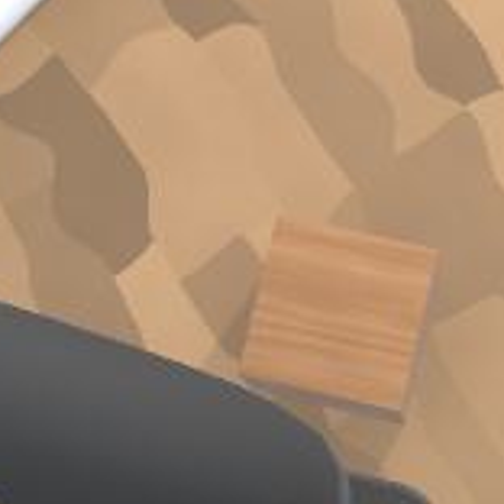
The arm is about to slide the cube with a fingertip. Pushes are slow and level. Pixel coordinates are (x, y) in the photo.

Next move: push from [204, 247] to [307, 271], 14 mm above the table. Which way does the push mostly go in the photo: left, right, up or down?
right

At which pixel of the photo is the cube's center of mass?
[342, 322]

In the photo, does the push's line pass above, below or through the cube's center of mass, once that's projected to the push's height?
Above it

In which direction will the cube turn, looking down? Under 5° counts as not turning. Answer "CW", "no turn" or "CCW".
CW
